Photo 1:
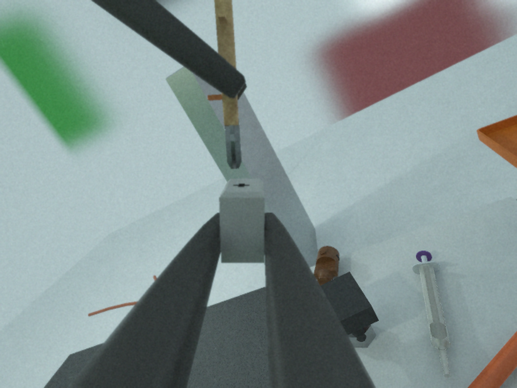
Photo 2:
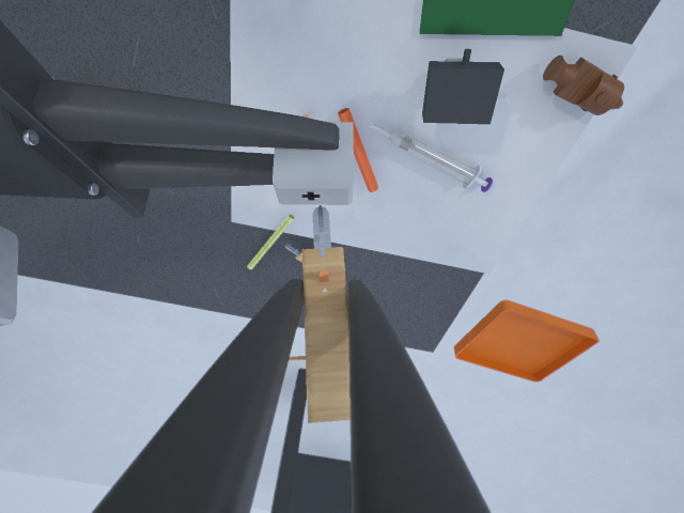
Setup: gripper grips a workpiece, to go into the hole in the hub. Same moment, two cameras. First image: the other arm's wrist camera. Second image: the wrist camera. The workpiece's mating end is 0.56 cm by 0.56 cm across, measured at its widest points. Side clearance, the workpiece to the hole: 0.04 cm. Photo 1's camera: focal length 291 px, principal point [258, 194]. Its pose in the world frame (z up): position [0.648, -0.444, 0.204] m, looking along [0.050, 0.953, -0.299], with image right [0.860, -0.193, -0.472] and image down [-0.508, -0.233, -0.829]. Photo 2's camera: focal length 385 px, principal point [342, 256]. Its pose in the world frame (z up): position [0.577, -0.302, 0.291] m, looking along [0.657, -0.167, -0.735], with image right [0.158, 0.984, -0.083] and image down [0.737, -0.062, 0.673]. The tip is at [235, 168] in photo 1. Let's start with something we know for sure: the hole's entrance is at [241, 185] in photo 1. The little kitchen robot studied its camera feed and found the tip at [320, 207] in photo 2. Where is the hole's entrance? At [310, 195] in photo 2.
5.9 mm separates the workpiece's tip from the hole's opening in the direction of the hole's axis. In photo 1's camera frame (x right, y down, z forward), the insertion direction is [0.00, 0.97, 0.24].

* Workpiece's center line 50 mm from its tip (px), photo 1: [225, 31]
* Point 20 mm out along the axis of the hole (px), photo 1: [240, 132]
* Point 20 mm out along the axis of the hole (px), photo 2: [309, 248]
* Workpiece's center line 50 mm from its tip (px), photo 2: [328, 354]
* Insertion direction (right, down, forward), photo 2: [0.00, -0.94, 0.33]
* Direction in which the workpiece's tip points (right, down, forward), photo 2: [-0.07, -0.92, 0.38]
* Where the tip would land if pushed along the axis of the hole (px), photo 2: [320, 192]
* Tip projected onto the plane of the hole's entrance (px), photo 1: [235, 183]

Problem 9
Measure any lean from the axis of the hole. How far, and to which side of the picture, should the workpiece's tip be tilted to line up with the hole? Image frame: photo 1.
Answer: 2.9° to the left

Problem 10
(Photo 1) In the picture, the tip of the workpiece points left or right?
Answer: right

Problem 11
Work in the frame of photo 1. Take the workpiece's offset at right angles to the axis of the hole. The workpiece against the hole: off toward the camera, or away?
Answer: away

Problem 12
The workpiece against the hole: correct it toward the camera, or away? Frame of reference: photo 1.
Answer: toward the camera

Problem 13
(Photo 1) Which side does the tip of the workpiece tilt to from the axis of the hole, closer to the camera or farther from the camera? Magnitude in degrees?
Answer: Closer, 4.1°

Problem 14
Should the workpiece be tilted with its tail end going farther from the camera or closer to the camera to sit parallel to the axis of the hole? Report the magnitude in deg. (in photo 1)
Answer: Closer, 4.1°

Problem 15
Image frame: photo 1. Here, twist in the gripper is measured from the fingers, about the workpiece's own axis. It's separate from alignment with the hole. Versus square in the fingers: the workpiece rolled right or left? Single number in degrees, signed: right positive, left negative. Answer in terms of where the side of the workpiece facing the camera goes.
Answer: +0.2
